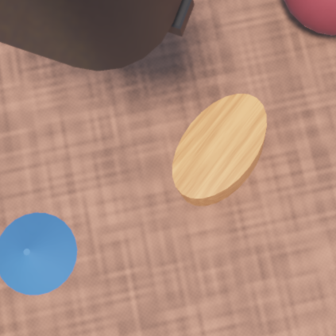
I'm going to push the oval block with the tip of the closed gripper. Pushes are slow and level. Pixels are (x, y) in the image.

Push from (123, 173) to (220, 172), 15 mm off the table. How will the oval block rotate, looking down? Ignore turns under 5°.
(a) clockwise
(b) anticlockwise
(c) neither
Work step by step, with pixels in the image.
In the image, it goes mostly right.
The center of mass is at (220, 151).
The push's line passes below the center of mass.
Pushing right, below the center of mass, turns it counterclockwise.
Answer: b
